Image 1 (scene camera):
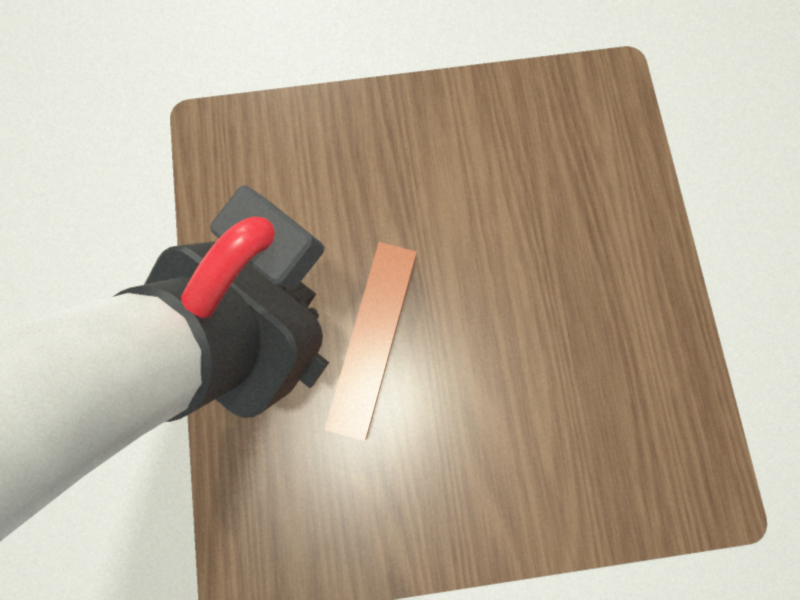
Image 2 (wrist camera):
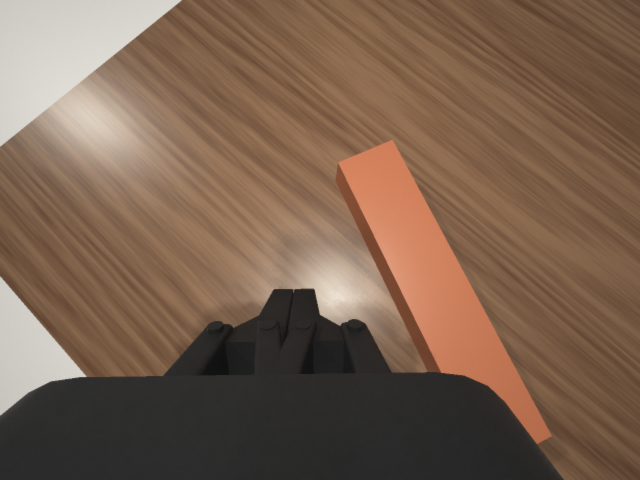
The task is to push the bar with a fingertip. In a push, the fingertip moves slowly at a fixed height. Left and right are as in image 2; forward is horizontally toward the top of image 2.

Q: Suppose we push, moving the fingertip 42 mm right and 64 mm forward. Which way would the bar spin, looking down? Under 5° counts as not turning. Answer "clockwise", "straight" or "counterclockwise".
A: clockwise
